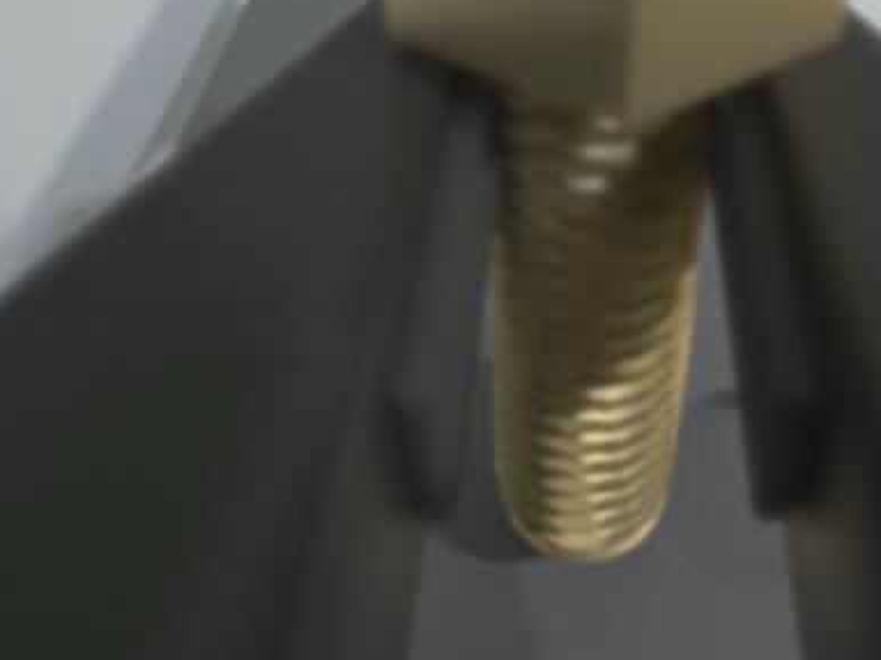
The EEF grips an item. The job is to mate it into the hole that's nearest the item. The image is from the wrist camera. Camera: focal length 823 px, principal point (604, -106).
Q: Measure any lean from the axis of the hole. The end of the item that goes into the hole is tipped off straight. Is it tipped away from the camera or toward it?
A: toward
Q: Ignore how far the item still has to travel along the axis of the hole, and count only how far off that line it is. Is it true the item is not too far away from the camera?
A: Yes
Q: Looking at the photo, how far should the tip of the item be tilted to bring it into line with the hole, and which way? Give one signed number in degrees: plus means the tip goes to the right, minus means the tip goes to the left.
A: 2.8°
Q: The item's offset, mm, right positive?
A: -14.5 mm
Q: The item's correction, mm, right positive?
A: 14.5 mm
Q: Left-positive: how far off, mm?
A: 14.5 mm
